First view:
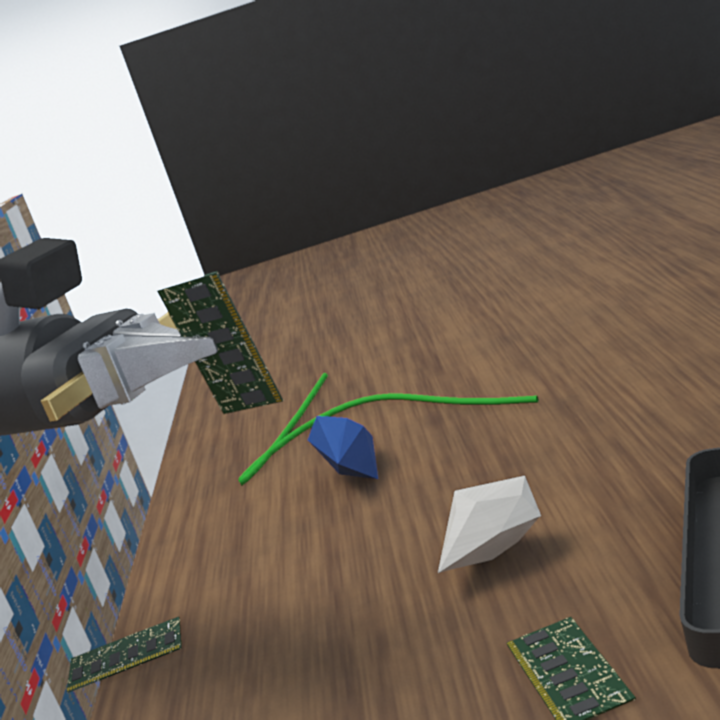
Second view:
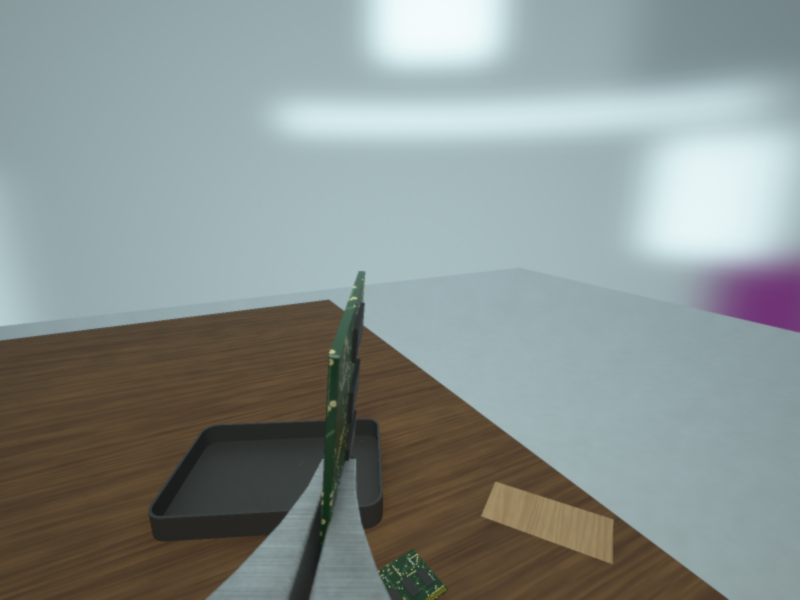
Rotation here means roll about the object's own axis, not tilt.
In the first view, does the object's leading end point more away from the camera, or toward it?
Toward
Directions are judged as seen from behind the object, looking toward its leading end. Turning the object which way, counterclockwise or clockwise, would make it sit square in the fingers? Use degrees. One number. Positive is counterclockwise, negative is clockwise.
6
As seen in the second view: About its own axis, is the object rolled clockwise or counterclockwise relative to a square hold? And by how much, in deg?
Clockwise, 6 degrees
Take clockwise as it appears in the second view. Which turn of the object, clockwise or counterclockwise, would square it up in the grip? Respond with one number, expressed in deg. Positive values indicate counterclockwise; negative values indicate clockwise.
6
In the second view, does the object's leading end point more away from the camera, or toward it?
Away
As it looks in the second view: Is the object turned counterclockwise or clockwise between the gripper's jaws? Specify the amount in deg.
Clockwise, 6 degrees
